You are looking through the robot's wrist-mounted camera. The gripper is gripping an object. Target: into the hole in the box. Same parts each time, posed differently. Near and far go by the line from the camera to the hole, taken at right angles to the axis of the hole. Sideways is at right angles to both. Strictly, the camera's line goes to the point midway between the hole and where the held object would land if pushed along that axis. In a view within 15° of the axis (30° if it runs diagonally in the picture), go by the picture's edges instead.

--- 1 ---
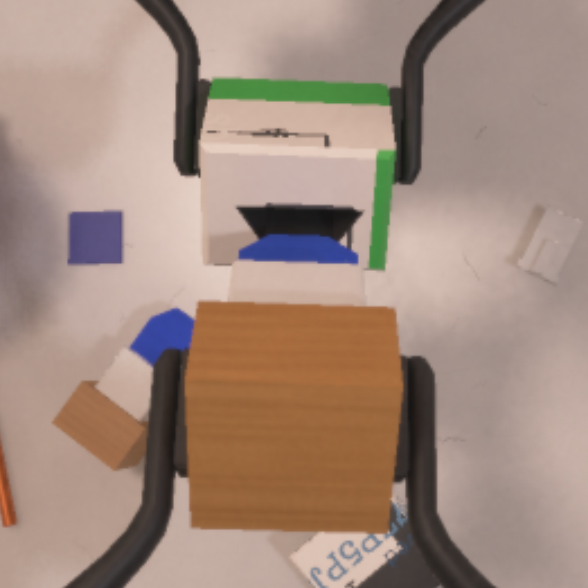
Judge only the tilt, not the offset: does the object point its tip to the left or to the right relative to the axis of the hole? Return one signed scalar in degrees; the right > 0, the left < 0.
0.0
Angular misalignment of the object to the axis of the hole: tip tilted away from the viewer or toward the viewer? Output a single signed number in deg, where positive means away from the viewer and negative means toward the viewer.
0.0
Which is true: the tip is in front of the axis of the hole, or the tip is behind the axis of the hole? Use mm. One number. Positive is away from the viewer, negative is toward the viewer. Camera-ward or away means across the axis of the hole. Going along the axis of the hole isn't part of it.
0
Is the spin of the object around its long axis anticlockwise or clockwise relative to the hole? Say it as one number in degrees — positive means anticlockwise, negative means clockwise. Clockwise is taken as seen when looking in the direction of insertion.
0.0
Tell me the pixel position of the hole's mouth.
x=299, y=227

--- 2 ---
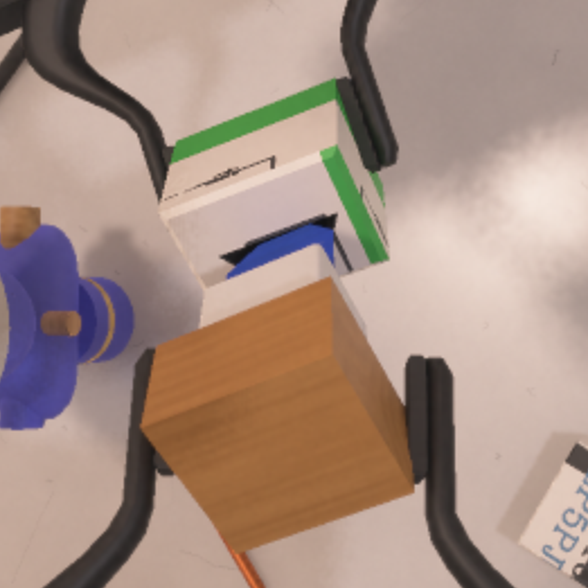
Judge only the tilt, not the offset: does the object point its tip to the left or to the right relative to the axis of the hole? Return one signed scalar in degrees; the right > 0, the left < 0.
-0.5
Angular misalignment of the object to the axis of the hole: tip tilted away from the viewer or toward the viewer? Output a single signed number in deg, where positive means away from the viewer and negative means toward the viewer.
-0.4
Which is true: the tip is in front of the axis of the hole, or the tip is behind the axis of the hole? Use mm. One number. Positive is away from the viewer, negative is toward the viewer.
-2
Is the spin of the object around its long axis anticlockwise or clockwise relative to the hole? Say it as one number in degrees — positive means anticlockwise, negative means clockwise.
2.5
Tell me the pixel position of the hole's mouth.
x=286, y=252

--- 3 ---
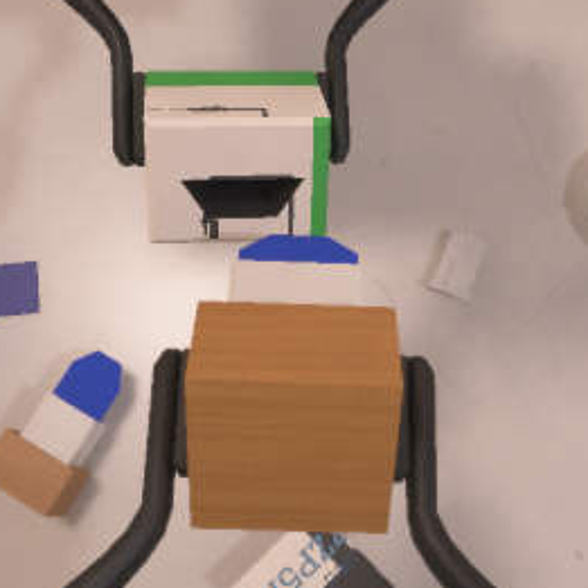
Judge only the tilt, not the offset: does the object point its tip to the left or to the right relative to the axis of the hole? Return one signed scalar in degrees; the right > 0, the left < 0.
7.6
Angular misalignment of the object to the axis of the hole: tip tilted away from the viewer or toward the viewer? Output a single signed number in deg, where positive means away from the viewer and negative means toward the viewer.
-4.2
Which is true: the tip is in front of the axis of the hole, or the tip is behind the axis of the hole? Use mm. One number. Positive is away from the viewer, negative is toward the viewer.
2
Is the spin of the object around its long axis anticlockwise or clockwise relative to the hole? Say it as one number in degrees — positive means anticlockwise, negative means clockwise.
0.0
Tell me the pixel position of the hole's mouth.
x=242, y=198

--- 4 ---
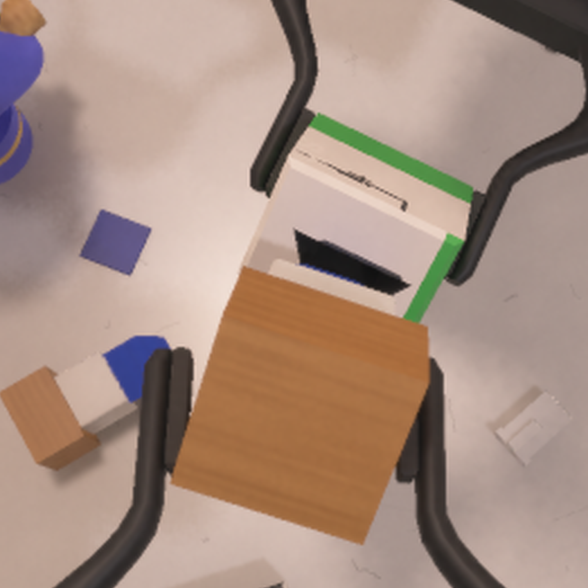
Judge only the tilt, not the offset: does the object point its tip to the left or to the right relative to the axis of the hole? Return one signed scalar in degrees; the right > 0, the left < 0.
-4.1
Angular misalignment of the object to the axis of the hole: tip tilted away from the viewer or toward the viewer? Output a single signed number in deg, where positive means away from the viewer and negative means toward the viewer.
4.5
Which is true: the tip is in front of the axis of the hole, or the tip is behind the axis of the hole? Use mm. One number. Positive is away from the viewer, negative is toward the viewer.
1
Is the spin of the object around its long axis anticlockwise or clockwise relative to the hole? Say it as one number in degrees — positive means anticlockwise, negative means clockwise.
6.0
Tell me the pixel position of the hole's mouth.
x=343, y=275

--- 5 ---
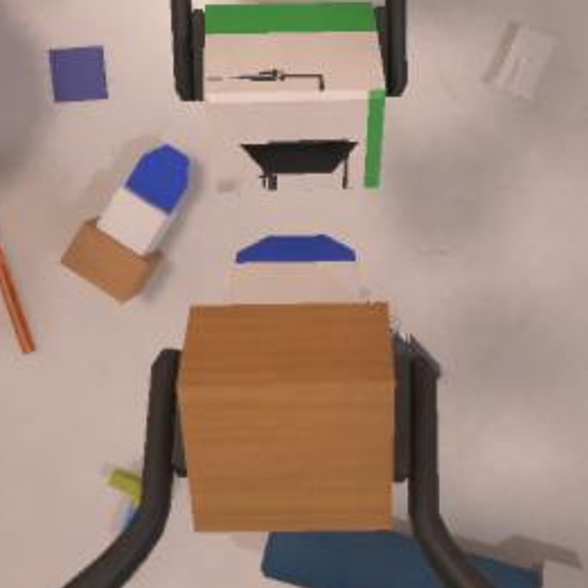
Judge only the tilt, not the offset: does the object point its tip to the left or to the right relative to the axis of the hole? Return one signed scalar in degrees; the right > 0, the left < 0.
2.8
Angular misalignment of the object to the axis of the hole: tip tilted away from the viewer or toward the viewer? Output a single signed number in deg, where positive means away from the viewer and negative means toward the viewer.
14.6
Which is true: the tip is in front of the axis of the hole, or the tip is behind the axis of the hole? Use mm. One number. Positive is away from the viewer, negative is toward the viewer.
-4
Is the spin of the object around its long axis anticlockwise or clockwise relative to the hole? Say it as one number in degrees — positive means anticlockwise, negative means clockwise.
1.5
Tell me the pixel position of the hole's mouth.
x=299, y=158

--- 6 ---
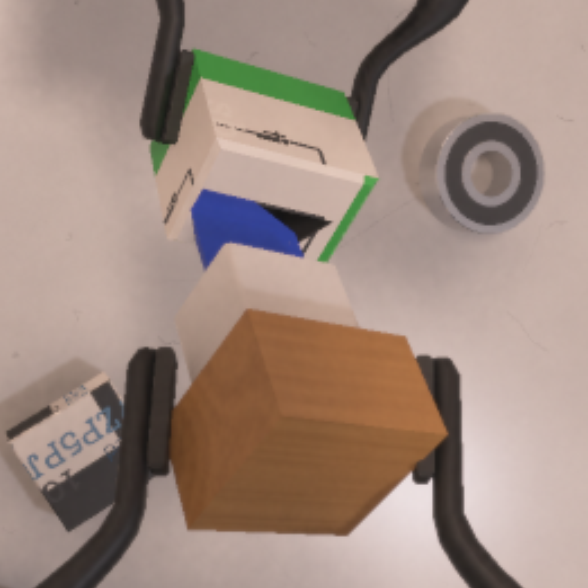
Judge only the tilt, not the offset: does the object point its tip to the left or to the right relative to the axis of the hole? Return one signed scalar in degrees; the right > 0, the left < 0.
-2.9
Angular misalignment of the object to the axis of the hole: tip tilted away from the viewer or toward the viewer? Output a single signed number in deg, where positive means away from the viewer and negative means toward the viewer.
-4.7
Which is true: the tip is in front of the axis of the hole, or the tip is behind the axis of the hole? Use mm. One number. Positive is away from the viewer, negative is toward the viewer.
-17
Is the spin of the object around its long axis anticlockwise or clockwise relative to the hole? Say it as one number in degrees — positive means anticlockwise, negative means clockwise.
-4.8
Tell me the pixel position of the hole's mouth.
x=271, y=225

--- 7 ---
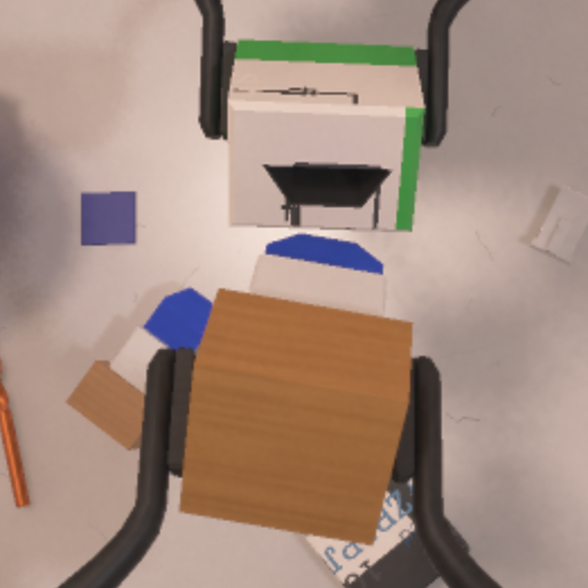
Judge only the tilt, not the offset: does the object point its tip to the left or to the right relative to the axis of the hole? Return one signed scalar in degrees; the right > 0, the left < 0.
5.5
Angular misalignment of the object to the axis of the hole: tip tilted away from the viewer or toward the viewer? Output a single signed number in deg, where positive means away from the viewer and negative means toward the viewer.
0.6
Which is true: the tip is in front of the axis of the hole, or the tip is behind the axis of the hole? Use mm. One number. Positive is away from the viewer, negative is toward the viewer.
5
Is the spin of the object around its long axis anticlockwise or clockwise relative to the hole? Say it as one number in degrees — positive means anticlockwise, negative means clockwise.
-6.1
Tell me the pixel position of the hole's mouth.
x=327, y=187

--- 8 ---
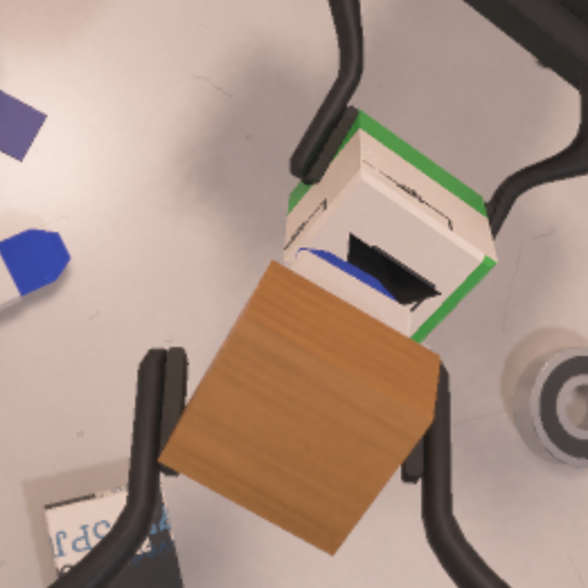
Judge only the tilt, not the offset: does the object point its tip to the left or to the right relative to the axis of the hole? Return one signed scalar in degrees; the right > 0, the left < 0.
7.6
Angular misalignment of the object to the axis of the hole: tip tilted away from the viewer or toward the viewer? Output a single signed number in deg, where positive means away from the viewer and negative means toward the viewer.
7.3
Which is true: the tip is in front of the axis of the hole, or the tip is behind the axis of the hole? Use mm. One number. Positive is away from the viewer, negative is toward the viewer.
-9
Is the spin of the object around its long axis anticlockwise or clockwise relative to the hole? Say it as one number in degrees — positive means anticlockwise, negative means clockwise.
8.2
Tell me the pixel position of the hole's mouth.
x=384, y=277
